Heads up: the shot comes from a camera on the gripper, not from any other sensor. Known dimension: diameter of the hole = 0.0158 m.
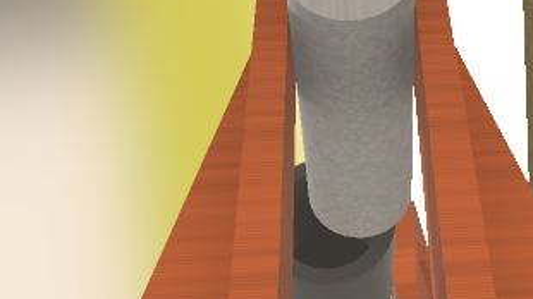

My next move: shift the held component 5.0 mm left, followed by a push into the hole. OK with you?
No. Tilt the held component's back end 4° towards the camera, pivoting on its tip. Then make that move, and push it straight in.
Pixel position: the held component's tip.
(360, 190)
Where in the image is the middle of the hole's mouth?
(327, 218)
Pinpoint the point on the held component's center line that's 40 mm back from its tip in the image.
(353, 37)
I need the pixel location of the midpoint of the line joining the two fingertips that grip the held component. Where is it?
(352, 10)
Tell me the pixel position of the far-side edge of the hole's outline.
(325, 170)
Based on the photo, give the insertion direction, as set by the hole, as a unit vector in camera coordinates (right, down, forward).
[-0.06, 0.54, 0.84]
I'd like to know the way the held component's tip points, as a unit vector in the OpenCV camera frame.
[-0.05, 0.60, 0.80]
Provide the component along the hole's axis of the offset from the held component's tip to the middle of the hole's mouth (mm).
9.5 mm
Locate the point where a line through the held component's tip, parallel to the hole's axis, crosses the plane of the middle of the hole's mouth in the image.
(361, 215)
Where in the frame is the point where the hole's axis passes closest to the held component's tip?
(325, 193)
